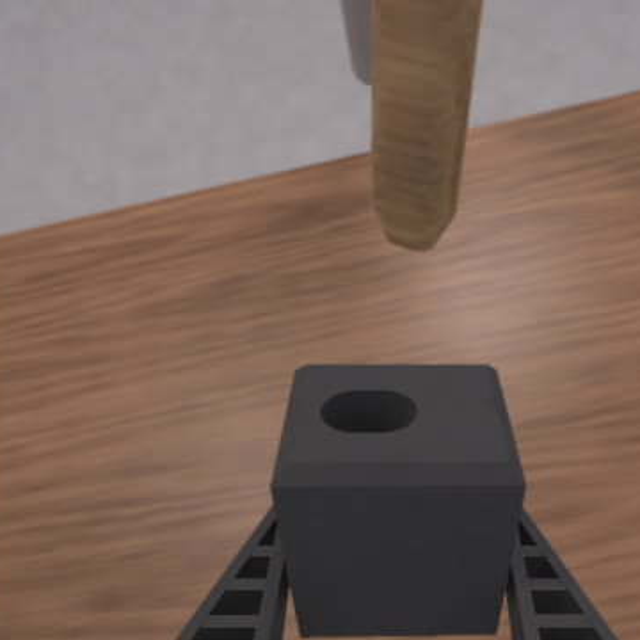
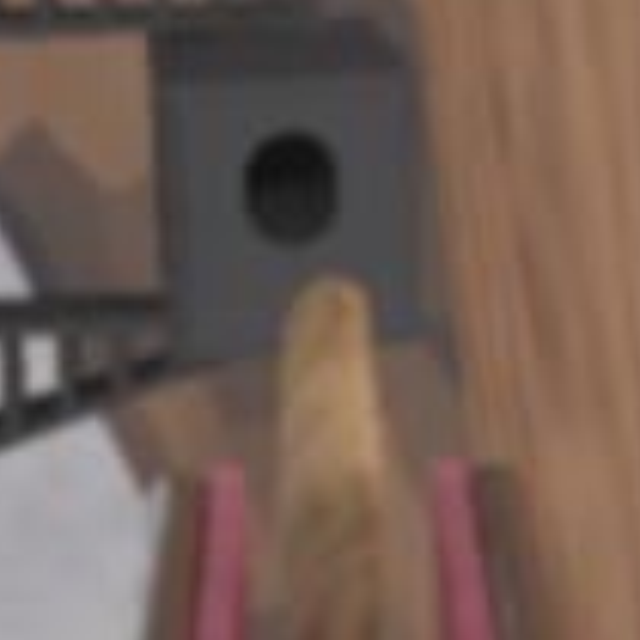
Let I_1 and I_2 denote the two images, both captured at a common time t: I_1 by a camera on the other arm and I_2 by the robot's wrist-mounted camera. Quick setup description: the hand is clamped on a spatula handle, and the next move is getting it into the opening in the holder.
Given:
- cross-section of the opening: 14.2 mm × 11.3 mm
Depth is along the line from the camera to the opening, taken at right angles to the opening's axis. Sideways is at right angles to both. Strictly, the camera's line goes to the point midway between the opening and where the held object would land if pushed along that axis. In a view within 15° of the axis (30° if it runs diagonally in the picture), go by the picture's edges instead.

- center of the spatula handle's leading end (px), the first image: [411, 240]
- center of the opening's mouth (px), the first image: [369, 410]
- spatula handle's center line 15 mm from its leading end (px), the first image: [421, 90]
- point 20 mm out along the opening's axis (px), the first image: [363, 272]
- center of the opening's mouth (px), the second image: [291, 189]
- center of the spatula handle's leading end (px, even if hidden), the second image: [324, 307]
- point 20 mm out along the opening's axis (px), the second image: [316, 243]
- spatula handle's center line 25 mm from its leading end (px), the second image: [327, 418]
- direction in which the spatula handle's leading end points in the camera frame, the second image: [-0.02, -0.27, 0.96]
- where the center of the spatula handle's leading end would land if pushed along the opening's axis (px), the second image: [293, 237]
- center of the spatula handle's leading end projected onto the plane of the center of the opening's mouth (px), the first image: [408, 410]
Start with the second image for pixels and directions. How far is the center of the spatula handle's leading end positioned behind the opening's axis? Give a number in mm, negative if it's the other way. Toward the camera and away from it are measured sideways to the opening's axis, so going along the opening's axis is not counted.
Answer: 5.5
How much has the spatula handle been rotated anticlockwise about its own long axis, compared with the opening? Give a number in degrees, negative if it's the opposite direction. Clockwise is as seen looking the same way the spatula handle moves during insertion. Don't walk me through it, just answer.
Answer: -27.8
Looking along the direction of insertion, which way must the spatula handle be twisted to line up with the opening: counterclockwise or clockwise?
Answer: counterclockwise
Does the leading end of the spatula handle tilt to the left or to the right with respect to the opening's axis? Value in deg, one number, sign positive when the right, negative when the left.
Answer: 8.4
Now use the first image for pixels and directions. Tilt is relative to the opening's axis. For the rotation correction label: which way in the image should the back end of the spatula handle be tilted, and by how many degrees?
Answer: Left, 2.7°
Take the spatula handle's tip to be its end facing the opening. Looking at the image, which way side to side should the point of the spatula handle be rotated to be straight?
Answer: Right
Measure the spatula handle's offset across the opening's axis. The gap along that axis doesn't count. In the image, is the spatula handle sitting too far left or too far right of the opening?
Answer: Right
